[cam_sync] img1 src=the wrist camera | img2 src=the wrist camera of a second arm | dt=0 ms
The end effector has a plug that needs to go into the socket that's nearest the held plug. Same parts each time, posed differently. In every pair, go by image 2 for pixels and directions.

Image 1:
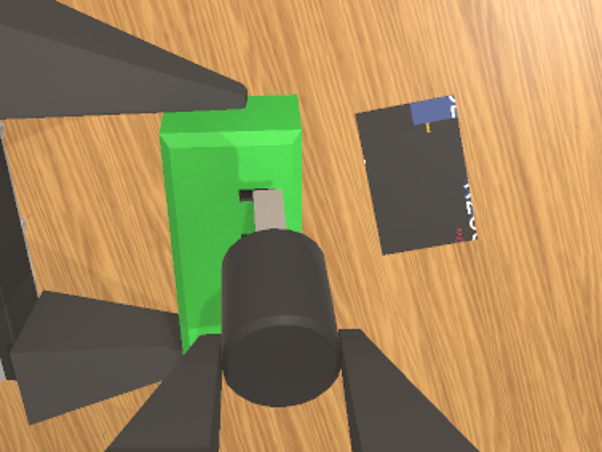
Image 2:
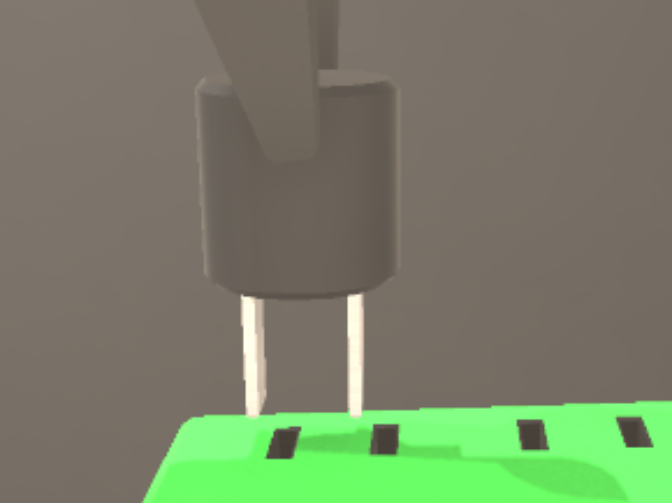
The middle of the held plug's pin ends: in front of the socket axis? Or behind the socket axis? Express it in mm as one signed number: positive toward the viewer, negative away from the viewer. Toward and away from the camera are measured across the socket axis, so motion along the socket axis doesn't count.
-2.9
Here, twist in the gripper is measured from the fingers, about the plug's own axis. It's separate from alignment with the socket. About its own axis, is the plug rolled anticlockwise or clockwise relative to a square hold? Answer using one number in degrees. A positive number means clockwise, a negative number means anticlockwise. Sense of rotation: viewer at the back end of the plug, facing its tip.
0.0
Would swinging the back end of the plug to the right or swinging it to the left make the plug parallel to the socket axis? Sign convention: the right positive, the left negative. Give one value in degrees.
-2.7
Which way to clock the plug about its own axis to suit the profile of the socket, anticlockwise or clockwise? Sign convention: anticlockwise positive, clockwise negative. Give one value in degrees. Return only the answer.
-0.9

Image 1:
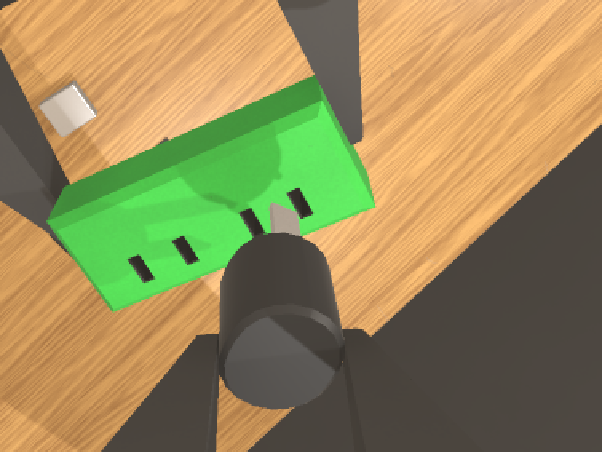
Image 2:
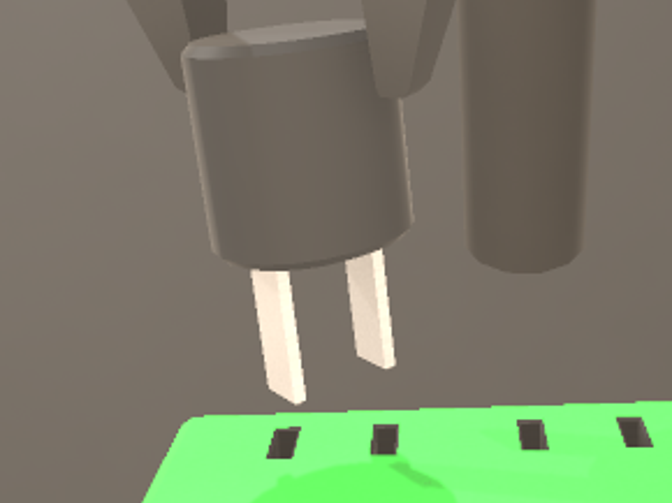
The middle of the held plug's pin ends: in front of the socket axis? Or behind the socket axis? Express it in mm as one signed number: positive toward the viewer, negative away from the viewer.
1.7
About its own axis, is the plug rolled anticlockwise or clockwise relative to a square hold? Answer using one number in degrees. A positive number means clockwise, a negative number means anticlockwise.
28.5
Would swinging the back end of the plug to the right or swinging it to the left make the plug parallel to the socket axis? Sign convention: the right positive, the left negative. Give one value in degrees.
3.2
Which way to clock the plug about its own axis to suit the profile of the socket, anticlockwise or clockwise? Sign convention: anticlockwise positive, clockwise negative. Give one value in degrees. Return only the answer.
-37.7

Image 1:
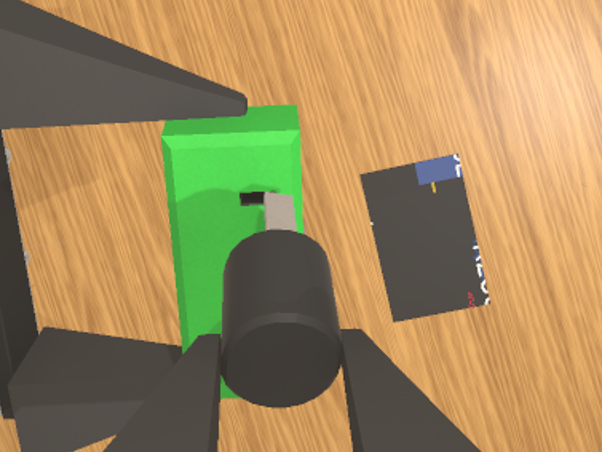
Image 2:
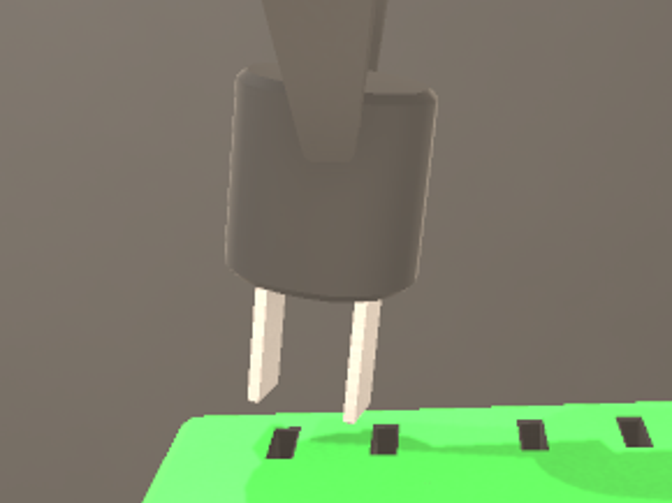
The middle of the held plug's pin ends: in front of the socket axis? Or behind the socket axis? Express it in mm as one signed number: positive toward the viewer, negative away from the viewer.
-3.5
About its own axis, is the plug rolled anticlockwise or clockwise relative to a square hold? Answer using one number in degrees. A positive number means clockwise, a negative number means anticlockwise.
14.2
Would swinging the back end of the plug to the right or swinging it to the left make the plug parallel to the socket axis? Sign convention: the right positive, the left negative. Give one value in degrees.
-8.8
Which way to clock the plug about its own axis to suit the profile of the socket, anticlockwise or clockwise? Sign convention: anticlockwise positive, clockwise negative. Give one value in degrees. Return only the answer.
14.1
